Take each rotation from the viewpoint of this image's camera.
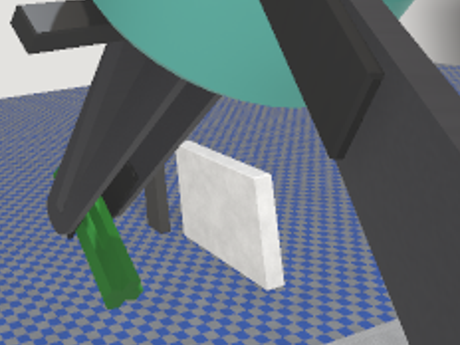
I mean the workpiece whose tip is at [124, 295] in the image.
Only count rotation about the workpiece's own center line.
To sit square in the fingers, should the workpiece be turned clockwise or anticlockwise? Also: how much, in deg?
15.6° anticlockwise
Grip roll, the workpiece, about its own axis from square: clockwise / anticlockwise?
clockwise
